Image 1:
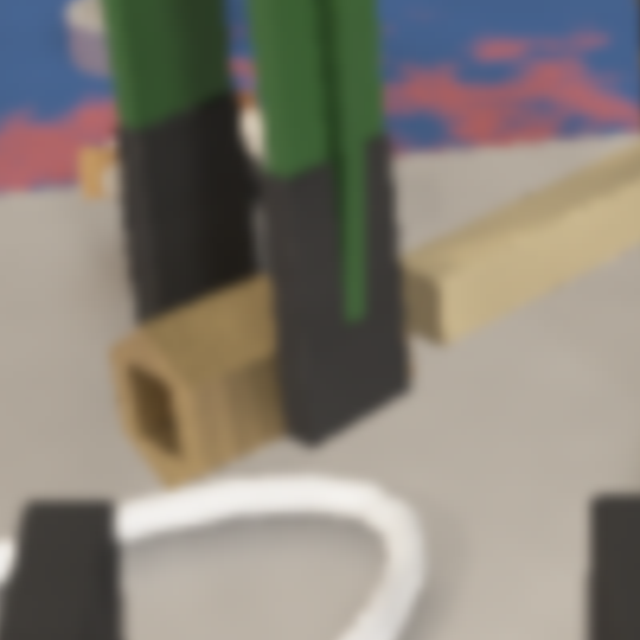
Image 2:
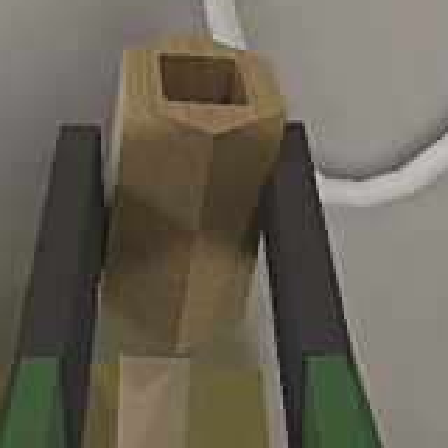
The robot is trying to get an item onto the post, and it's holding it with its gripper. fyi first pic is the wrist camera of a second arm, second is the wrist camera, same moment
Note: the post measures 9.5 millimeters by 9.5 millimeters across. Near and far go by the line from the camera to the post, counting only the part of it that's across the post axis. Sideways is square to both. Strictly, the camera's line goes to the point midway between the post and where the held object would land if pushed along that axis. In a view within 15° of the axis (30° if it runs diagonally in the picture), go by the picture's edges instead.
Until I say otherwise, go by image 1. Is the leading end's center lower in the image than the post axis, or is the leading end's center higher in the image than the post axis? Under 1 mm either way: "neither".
higher
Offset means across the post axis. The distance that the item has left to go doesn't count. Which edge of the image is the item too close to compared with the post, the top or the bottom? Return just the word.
top
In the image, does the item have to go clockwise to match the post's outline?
Yes.
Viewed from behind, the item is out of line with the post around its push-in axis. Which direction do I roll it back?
Clockwise
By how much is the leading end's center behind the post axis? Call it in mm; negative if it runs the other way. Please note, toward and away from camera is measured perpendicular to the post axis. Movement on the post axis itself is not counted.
0.1
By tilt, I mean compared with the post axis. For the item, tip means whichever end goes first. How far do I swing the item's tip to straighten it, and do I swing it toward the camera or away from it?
4°, away from the camera
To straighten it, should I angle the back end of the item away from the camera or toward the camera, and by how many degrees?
Toward the camera, 4 degrees
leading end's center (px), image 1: x=366, y=317
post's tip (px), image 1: x=415, y=304
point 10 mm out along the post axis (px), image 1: x=358, y=333
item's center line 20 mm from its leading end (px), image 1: x=235, y=374
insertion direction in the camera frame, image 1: [0.75, -0.24, 0.62]
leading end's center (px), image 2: x=167, y=287
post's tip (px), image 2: x=158, y=327
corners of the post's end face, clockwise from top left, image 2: x=124, y=297, x=193, y=300, x=194, y=359, x=120, y=355
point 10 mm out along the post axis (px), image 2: x=161, y=267
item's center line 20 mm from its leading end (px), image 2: x=188, y=159
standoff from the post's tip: 7.7 mm
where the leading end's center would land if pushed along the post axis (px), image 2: x=164, y=333
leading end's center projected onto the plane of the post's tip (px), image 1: x=410, y=294
